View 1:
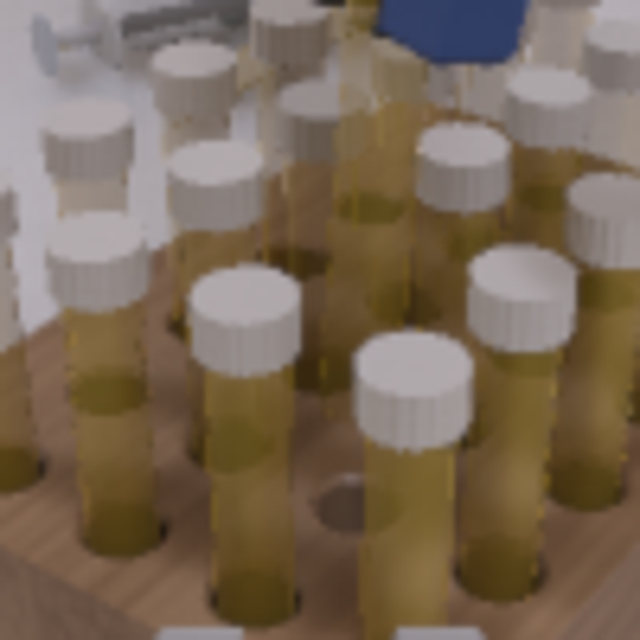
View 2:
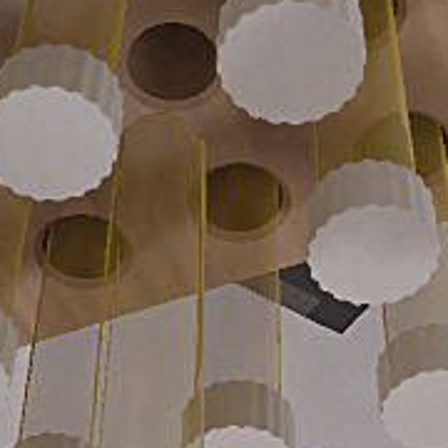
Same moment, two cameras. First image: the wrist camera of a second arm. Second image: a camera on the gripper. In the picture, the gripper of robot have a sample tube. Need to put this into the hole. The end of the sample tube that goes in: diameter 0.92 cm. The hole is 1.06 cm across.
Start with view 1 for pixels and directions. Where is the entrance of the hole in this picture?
[357, 503]

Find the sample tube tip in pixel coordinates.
[356, 405]

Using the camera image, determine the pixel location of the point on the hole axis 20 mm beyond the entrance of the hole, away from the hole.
[359, 373]

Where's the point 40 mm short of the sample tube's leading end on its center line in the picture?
[382, 106]

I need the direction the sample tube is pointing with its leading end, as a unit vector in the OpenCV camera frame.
[-0.06, 0.75, 0.66]

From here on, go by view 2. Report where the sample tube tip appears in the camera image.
[161, 146]

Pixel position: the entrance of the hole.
[172, 66]

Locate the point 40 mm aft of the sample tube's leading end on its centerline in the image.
[148, 410]

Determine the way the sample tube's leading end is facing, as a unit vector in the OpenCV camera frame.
[-0.11, -0.70, 0.71]

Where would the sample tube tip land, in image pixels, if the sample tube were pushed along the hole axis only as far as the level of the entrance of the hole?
[169, 67]

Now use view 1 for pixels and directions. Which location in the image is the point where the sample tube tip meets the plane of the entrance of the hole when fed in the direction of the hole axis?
[355, 501]

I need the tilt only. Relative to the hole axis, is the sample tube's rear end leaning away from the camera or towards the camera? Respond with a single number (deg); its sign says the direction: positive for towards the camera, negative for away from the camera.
-1

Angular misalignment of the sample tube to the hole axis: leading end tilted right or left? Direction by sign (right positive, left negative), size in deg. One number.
-3
